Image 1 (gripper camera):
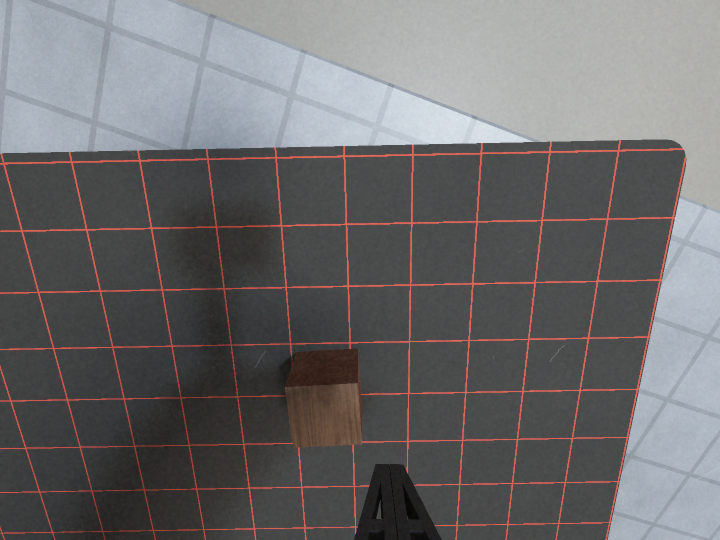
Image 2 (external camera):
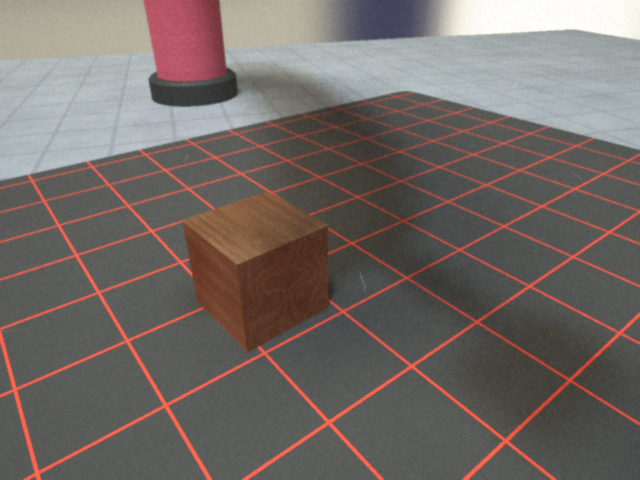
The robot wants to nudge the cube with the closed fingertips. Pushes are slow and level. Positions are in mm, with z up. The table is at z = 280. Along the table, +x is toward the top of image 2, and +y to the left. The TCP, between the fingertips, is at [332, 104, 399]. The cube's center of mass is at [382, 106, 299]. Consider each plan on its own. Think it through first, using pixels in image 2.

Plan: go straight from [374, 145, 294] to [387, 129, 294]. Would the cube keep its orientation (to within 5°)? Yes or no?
Center of mass: [258, 266]
Path: [154, 291] to [204, 271]
Looking along the push, its line passes 17 mm left of the center of mass.
Pushing on the left turns it clockwise.
Answer: No

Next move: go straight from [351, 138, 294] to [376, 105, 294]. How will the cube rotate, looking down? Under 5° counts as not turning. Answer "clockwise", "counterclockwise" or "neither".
Center of mass: [258, 266]
Path: [156, 333] to [260, 288]
Looking along the push, its line passes 6 mm right of the center of mass.
Pushing on the right turns it counterclockwise.
Answer: counterclockwise

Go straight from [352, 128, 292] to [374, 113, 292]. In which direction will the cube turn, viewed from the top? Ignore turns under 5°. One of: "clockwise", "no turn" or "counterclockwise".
Center of mass: [258, 266]
Path: [186, 333] to [239, 294]
Looking along the push, its line passes 1 mm left of the center of mass.
That leaves almost no lever to turn it.
Answer: no turn

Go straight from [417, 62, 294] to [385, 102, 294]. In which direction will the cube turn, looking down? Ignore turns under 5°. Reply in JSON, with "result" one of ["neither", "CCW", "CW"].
Center of mass: [258, 266]
Path: [362, 232] to [268, 272]
The line of the push goes through the center of mass.
That leaves almost no lever to turn it.
Answer: {"result": "neither"}
